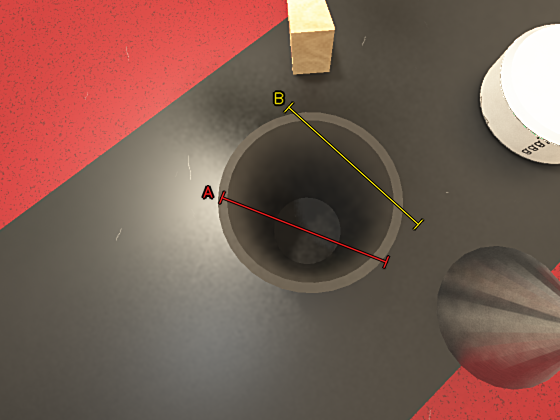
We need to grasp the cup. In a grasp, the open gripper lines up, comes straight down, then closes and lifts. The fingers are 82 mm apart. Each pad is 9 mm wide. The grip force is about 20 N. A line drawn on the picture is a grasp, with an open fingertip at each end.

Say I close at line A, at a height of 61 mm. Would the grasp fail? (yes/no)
no
